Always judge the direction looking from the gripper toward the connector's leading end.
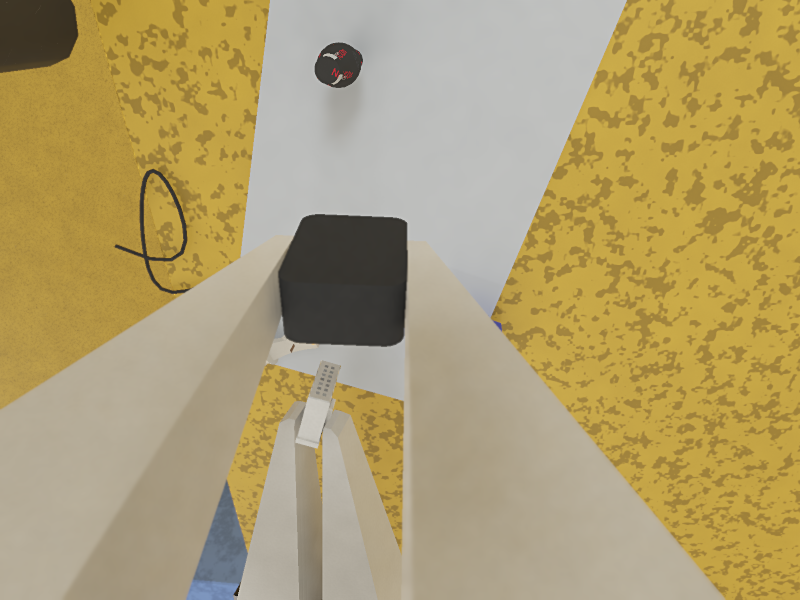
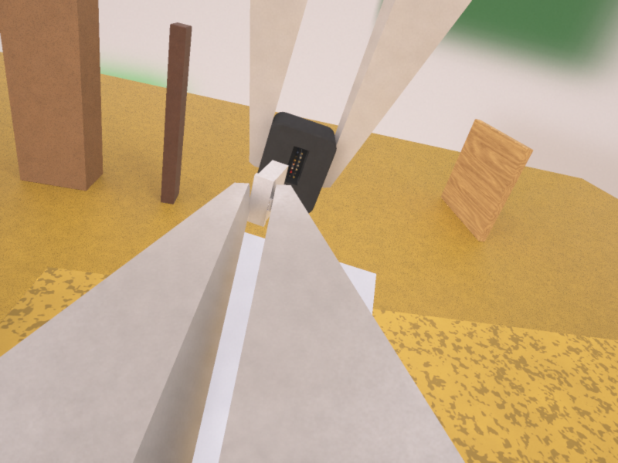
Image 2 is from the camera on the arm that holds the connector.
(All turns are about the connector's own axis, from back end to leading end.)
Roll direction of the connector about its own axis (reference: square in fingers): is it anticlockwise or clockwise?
Clockwise
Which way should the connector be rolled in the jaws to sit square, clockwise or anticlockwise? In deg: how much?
12° anticlockwise
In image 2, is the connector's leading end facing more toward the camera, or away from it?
Away
